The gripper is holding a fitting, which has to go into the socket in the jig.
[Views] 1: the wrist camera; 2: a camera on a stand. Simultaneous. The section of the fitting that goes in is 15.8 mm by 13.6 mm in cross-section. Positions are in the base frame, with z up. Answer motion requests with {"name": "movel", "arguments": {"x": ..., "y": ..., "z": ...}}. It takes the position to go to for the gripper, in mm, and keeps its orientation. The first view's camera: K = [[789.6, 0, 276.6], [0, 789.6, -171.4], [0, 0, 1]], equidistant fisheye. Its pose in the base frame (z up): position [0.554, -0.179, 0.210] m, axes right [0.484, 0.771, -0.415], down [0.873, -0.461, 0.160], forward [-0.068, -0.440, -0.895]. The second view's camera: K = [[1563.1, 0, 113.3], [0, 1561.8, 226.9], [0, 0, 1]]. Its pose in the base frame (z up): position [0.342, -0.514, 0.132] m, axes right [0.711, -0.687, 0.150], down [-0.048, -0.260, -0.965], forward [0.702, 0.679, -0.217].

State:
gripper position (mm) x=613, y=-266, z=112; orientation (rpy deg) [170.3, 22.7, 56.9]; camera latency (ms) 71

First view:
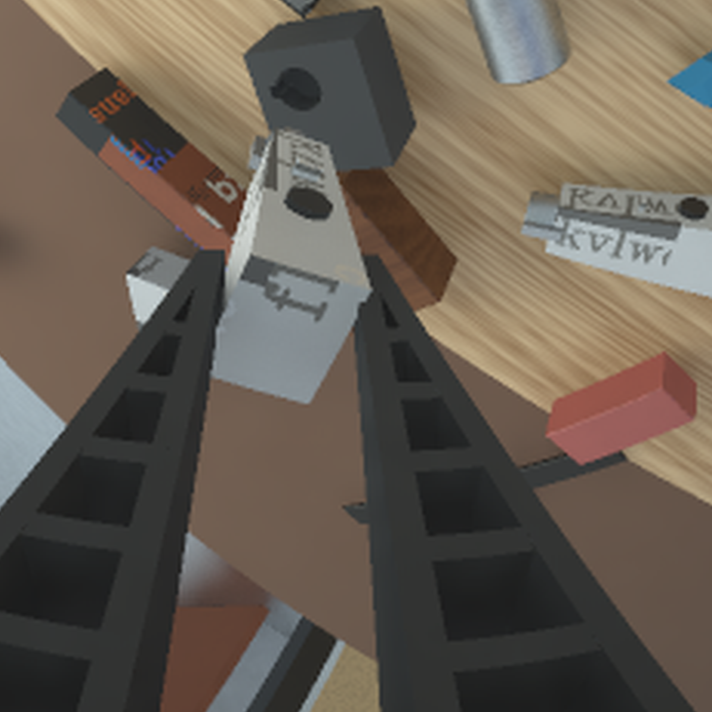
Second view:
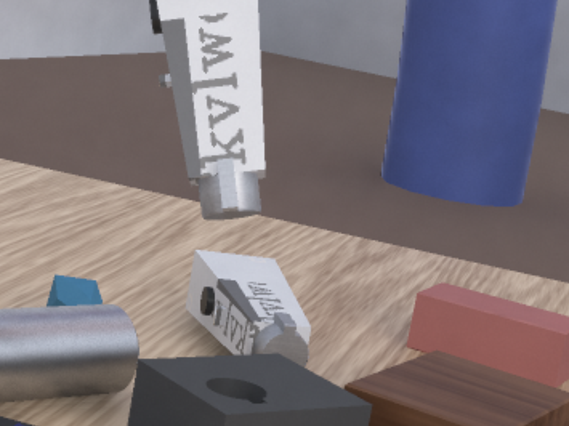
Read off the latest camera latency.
71 ms

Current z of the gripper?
112
